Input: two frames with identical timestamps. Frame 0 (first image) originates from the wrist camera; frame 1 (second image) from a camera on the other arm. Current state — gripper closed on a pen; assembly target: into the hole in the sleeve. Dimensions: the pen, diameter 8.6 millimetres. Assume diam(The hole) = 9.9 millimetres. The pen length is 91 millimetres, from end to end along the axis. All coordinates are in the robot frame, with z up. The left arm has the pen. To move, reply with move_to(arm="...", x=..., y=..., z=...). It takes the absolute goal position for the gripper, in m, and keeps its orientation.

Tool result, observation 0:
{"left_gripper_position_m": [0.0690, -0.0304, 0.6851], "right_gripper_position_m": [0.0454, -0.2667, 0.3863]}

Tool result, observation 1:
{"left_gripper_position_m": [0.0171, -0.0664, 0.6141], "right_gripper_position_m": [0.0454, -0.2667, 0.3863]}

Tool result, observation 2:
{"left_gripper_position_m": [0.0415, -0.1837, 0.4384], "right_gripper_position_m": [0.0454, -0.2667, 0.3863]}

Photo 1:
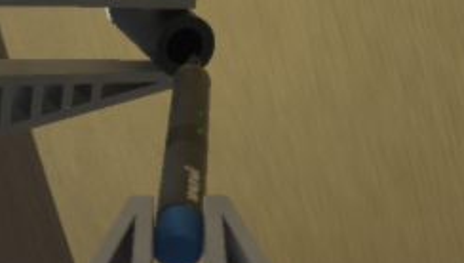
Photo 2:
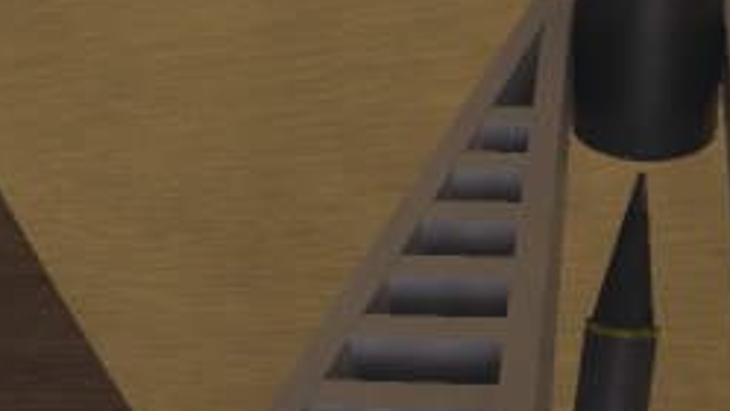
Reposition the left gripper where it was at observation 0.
move_to(arm="left", x=0.0690, y=-0.0304, z=0.6851)
